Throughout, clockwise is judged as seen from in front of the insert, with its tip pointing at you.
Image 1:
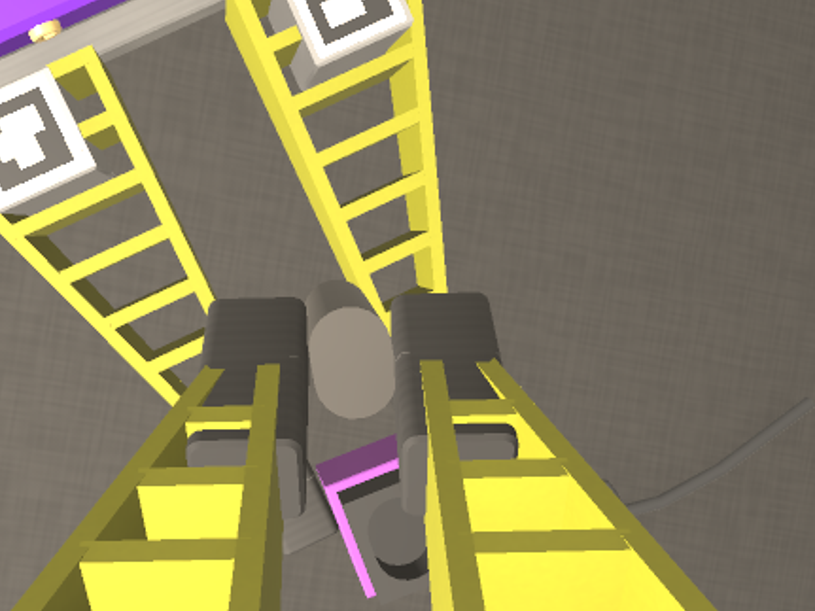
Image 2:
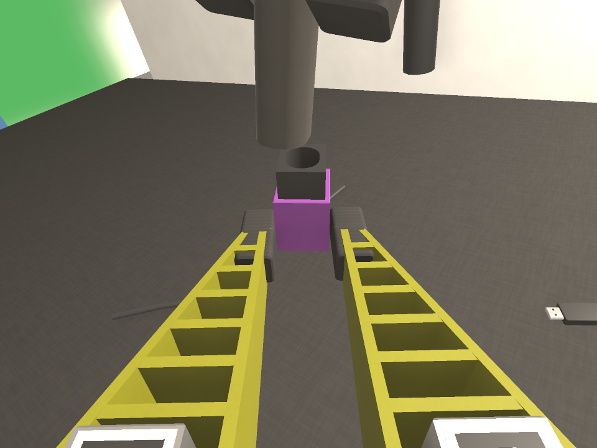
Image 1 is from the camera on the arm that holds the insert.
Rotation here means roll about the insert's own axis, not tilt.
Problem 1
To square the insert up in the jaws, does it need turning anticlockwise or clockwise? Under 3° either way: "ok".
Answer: anticlockwise
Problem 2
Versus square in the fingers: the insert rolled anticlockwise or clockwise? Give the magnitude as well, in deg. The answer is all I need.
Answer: clockwise, 8°
